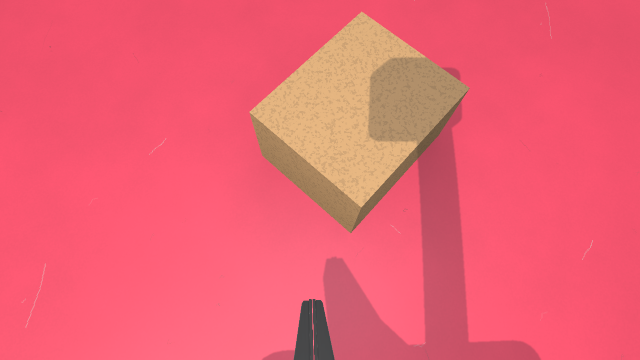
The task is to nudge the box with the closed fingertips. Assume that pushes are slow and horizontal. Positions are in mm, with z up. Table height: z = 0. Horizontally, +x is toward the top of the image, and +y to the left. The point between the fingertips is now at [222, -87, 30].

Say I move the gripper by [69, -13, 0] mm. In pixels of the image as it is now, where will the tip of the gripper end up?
[349, 112]

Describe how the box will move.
It slides along with almost no turn.

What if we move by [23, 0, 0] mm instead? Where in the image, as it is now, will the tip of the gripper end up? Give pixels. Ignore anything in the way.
[312, 234]

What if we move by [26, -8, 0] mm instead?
[337, 224]
